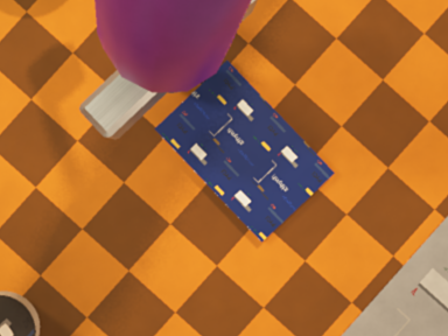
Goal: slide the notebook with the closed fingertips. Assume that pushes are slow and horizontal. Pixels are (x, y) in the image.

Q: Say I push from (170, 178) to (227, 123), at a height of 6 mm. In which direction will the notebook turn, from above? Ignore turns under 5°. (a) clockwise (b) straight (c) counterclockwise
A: a
